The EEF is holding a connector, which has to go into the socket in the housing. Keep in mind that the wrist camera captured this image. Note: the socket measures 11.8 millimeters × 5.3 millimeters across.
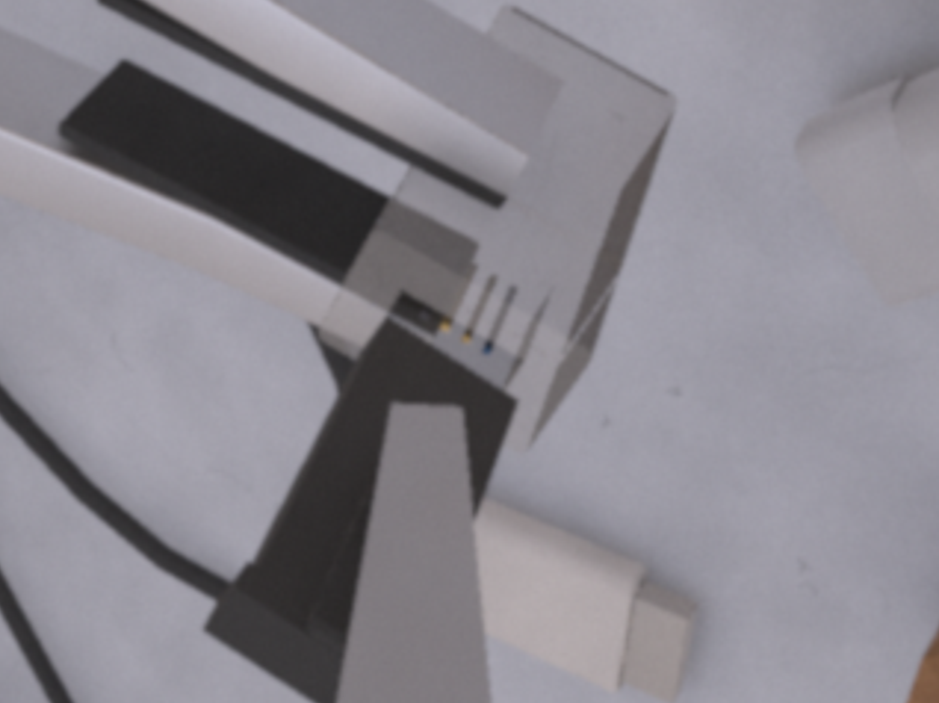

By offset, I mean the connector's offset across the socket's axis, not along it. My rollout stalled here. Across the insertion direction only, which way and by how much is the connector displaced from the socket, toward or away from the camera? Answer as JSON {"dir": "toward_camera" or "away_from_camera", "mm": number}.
{"dir": "toward_camera", "mm": 13.1}

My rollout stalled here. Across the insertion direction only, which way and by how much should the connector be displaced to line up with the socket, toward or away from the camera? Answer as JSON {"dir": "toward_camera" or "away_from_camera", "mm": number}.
{"dir": "away_from_camera", "mm": 13.1}

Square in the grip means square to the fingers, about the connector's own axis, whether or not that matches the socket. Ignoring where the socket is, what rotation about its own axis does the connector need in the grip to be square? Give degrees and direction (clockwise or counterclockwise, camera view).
26° counterclockwise

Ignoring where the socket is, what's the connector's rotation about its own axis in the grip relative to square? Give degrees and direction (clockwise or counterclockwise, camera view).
26° clockwise

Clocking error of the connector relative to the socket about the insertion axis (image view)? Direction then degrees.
CW 4 deg
